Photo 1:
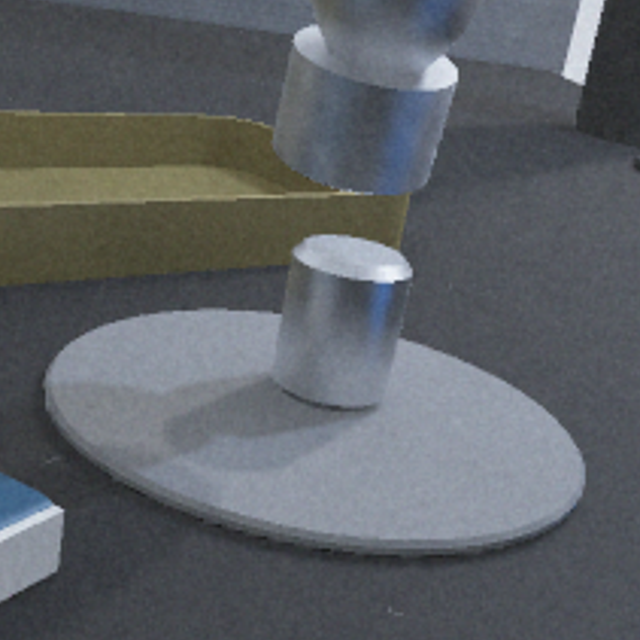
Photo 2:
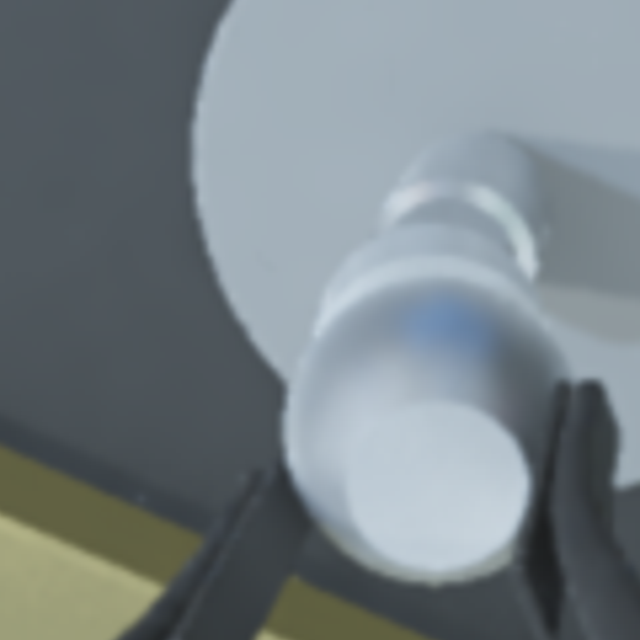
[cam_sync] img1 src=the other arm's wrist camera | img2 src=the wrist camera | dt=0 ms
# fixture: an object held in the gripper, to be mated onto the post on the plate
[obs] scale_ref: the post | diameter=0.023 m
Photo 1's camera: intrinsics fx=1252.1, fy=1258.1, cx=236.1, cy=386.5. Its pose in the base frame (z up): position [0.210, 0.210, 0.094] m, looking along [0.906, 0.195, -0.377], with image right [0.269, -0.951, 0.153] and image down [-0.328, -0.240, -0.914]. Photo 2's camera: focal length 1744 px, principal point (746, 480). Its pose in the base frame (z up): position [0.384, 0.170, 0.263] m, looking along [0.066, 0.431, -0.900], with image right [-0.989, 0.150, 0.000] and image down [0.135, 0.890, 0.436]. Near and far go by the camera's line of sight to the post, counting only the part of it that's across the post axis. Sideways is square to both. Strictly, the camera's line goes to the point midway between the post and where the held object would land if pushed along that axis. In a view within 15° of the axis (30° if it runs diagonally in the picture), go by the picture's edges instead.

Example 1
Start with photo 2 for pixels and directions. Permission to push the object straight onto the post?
No. Swing the object's tail end 6° left and 10° farther from the camera, pivoting on its leading end. Shift the object 2 mm left and 4 mm closer to the camera. Then slide it straight on.
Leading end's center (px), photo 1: (350, 158)
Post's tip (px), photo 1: (354, 250)
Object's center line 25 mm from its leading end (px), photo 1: (383, 25)
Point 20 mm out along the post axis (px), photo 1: (375, 145)
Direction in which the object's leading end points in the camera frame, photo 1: [-0.18, 0.81, 0.56]
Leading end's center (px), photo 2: (434, 335)
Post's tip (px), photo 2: (450, 263)
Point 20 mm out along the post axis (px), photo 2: (426, 314)
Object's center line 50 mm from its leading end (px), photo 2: (437, 454)
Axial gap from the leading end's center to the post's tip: 17 mm
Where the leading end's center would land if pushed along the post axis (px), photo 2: (453, 292)
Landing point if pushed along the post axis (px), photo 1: (333, 245)
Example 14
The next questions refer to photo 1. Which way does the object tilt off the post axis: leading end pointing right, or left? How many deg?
Left, 3°
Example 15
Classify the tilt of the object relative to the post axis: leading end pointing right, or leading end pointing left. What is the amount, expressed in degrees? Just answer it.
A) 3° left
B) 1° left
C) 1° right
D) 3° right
A
